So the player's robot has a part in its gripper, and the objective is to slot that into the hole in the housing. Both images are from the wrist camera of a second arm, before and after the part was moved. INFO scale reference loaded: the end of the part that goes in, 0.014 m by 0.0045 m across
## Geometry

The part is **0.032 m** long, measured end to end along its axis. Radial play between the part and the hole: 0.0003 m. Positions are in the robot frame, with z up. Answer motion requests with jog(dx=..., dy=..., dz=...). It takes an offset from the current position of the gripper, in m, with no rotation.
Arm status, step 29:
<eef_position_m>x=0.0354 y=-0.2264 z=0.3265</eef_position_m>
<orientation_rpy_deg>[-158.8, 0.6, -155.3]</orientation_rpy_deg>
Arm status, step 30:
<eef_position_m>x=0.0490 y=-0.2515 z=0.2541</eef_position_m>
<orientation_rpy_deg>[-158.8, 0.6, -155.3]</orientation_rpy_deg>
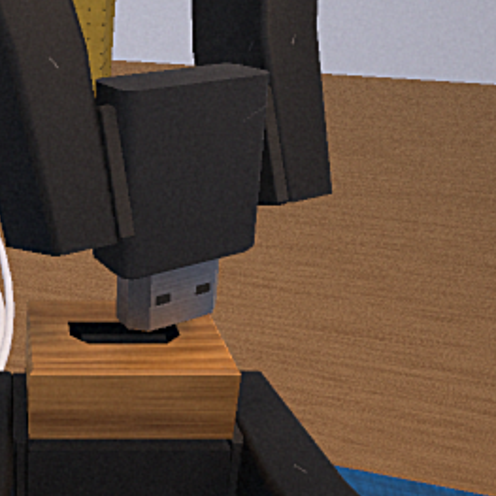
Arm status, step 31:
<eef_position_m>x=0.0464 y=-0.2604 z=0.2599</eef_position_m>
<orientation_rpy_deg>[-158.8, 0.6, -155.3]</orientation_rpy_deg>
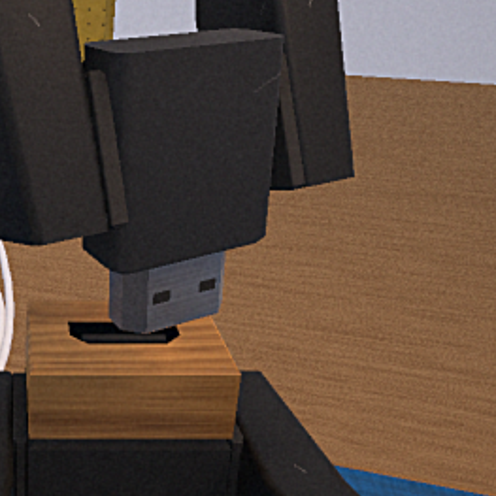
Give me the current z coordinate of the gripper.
0.2599 m
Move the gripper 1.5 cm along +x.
jog(dx=0.0150, dy=0.0000, dz=0.0000)
